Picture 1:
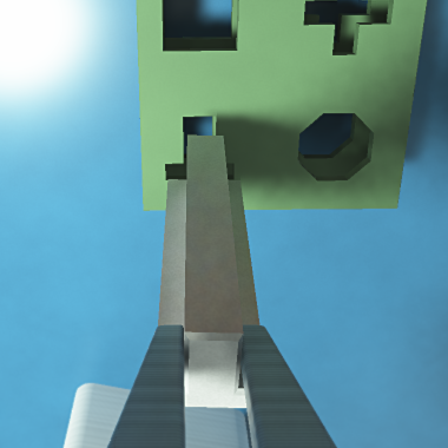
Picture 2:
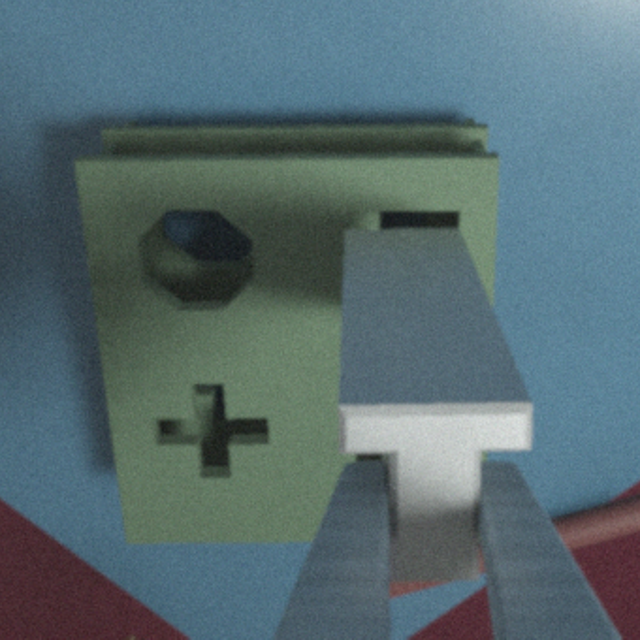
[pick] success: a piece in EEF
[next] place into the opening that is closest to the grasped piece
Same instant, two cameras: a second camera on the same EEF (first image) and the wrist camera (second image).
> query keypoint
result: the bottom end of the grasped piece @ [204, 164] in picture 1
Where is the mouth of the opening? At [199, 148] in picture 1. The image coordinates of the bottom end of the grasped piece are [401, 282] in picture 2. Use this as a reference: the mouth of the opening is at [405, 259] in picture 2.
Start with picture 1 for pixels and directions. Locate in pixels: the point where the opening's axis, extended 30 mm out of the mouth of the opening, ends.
[203, 183]
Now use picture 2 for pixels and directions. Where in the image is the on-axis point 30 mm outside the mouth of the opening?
[409, 323]
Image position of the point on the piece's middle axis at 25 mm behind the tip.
[408, 323]
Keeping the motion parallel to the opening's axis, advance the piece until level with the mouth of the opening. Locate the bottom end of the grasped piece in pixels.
[400, 256]
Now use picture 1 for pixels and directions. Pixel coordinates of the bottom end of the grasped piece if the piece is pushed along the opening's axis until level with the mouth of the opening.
[202, 150]
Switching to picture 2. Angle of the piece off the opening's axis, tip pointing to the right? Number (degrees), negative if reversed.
-2
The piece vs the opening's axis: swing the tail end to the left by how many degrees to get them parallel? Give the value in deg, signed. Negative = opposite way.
2
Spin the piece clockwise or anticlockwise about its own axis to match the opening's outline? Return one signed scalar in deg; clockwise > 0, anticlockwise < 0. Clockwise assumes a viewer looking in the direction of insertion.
-1
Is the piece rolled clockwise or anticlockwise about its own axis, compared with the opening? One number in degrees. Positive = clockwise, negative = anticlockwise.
1
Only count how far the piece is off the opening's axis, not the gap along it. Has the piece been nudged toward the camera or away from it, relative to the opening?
Toward it
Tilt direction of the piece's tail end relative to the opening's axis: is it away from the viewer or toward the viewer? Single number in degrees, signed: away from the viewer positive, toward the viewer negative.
-10
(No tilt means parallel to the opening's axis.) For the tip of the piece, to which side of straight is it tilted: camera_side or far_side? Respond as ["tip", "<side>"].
["tip", "far_side"]
